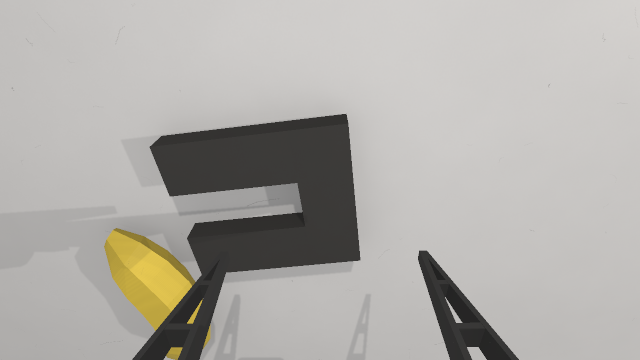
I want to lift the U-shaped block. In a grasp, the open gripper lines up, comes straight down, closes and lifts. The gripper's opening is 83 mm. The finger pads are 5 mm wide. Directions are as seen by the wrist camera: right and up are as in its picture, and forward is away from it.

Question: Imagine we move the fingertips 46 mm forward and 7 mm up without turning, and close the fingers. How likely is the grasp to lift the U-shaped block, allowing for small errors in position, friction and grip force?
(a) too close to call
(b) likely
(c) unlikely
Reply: a
